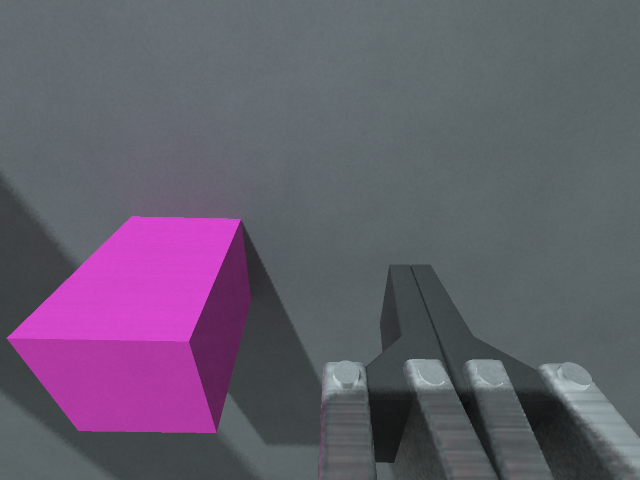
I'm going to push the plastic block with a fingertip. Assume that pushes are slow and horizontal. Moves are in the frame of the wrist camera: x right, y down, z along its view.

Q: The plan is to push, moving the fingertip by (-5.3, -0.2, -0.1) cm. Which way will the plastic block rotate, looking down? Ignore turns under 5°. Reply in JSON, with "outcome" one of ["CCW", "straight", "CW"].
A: {"outcome": "straight"}
